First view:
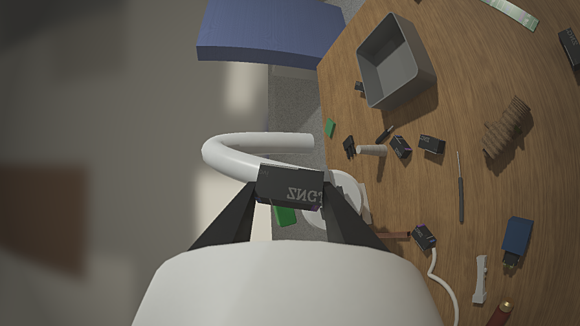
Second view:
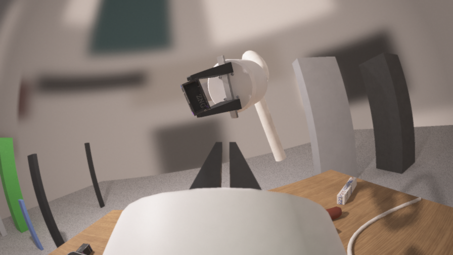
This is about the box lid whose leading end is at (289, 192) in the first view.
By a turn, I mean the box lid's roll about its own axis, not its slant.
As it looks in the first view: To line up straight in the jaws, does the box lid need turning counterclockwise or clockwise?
counterclockwise
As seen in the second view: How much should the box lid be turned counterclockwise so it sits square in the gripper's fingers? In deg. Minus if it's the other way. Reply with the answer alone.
-9
